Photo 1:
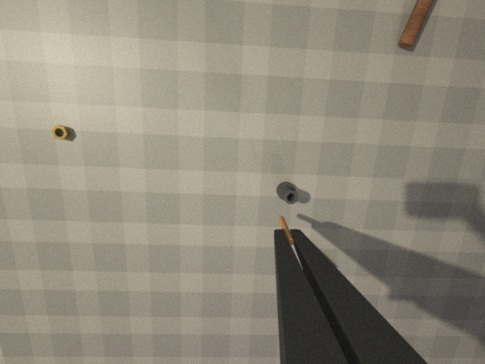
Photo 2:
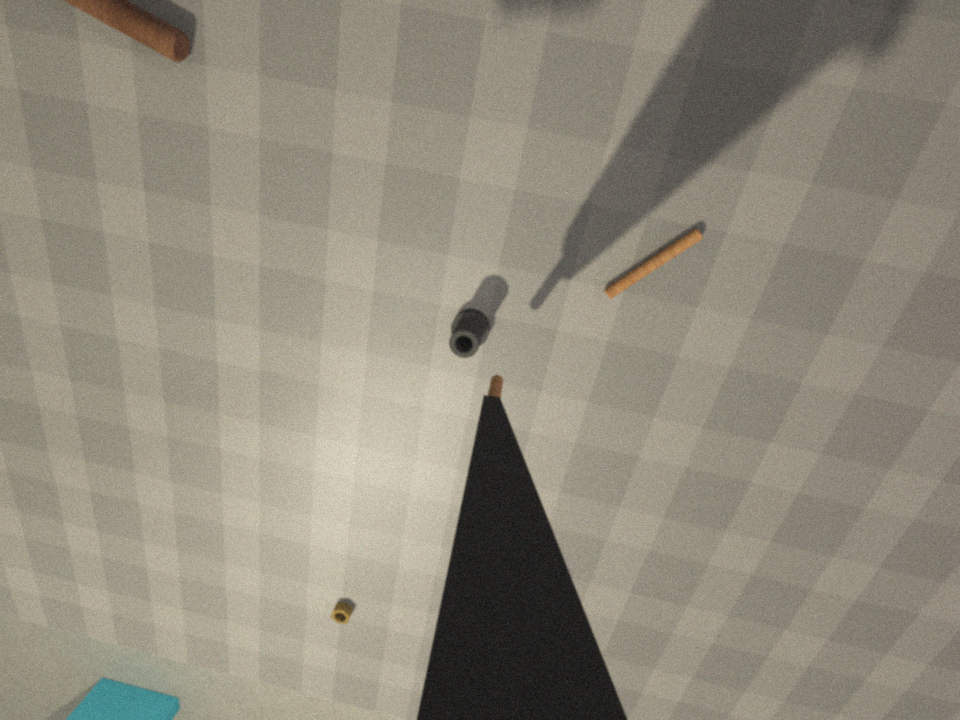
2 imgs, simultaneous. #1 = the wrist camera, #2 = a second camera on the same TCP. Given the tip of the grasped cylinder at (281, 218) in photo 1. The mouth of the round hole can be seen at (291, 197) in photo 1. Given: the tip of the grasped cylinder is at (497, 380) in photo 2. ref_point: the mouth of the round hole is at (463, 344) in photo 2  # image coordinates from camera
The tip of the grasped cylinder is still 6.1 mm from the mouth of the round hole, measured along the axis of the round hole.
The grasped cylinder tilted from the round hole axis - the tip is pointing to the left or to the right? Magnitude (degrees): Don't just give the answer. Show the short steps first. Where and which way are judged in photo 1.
Tip at (281, 218)
30 mm back along its center line: (288, 237)
If it were straight, that would be at (291, 237)
The difference has a component of 2.9 px to the left
At about 1.67 px/mm, that's 2.9 / 1.67 = 1.7 mm
Its back end leans asin(1.7 / 30) = 3° that way, so its tip points to the right
=> 3° right
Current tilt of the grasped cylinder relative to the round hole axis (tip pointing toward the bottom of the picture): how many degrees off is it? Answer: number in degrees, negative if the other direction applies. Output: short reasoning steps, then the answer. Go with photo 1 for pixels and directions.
Tip at (281, 218)
30 mm back along its center line: (288, 237)
If it were straight, that would be at (291, 237)
The difference has a component of 0.0 px toward the bottom of the picture
At about 1.55 px/mm, that's 0.0 / 1.55 = 0.0 mm
Its back end leans asin(0.0 / 30) = 0° that way
=> 0
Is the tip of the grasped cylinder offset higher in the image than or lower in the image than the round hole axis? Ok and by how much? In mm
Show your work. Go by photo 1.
Tip at (281, 218), round hole at (291, 197)
Gap along the axis ≈ 6.1 mm
Pushed straight in, it lands at (279, 215)
Its miss has a component of 17.4 px toward the bottom of the picture
Scale that way ≈ 1.28 px/mm
Offset = 17.4 / 1.28 = 13.6 mm
=> 13.6 mm lower
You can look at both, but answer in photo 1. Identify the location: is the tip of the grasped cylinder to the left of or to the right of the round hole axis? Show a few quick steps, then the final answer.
Tip at (281, 218), round hole at (291, 197)
Gap along the axis ≈ 6.1 mm
Pushed straight in, it lands at (279, 215)
Its miss has a component of 11.4 px to the left
Scale that way ≈ 1.34 px/mm
Offset = 11.4 / 1.34 = 8.5 mm
=> left
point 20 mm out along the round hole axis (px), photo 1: (299, 206)
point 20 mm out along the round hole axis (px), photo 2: (454, 366)
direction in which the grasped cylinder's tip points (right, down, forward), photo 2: [0.13, -0.41, 0.90]
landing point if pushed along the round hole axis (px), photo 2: (498, 373)
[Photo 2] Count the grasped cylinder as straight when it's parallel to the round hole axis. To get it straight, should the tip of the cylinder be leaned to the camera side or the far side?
Lean it 3° to the far side.
